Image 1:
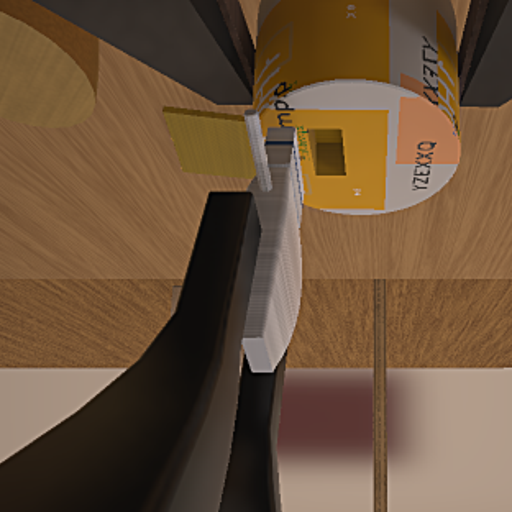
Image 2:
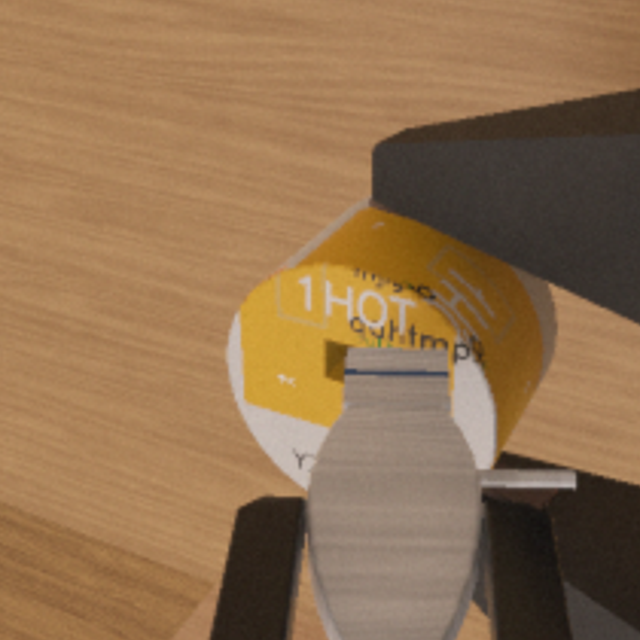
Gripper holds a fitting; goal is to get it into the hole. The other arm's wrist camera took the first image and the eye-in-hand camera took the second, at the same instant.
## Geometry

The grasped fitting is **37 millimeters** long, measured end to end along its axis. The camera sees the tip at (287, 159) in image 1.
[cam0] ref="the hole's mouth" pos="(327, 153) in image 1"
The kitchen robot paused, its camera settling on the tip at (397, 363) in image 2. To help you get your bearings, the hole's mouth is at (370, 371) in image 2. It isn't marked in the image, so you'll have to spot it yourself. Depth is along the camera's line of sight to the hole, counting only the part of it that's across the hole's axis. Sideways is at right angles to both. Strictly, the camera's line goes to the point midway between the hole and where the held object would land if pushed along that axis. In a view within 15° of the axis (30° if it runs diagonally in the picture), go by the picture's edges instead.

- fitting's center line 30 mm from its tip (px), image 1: (264, 309)
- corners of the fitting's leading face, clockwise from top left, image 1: (269, 127), (295, 127), (303, 188), (280, 188)
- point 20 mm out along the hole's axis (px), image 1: (325, 271)
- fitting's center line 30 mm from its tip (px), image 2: (392, 590)
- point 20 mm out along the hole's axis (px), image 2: (277, 480)
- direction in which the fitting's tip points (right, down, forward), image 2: [0.02, -0.47, 0.88]
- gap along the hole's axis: 5 mm
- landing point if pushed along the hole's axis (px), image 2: (415, 340)
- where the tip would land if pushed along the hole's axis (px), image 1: (288, 131)

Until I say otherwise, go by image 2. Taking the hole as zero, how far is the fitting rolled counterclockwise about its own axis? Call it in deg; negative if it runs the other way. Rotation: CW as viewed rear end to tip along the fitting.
0

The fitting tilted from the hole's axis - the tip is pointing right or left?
left

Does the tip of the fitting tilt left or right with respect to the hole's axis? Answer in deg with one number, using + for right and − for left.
-20

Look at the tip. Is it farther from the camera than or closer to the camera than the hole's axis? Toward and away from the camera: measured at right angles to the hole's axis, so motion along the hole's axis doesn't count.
closer

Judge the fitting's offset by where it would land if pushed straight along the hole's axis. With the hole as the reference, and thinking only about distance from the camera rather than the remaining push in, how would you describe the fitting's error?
Closer to the camera than the target

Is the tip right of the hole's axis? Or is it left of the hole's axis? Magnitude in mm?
right, 2 mm

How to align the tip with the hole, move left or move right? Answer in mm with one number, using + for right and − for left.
-2
